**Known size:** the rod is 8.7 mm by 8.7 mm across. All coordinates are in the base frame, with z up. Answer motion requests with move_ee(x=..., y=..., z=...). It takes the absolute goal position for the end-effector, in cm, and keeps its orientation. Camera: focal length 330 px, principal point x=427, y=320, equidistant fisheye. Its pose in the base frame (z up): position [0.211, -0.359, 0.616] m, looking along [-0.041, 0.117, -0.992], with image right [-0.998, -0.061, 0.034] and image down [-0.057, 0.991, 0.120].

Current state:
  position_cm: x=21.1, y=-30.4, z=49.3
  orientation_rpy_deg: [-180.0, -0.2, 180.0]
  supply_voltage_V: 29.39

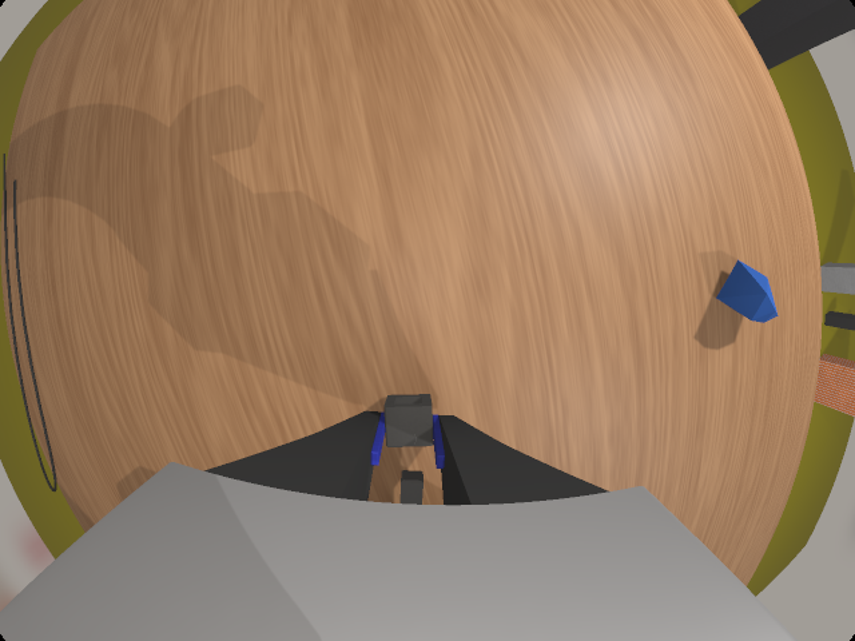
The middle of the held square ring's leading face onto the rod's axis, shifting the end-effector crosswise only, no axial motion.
move_ee(x=20.9, y=-30.4, z=49.9)
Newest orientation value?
[-180.0, -0.2, 180.0]
